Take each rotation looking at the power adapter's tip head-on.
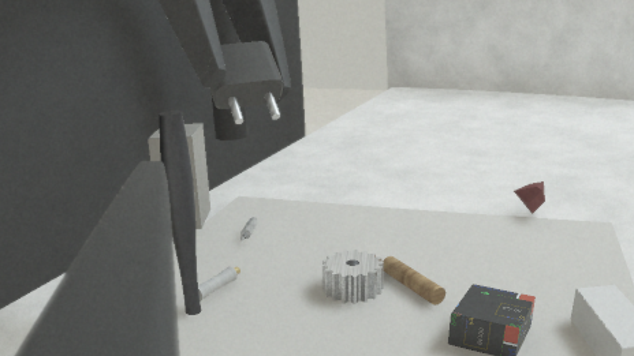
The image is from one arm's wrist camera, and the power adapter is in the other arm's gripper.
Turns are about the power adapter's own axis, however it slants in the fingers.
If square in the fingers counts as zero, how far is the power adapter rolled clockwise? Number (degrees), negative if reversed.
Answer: -27.3
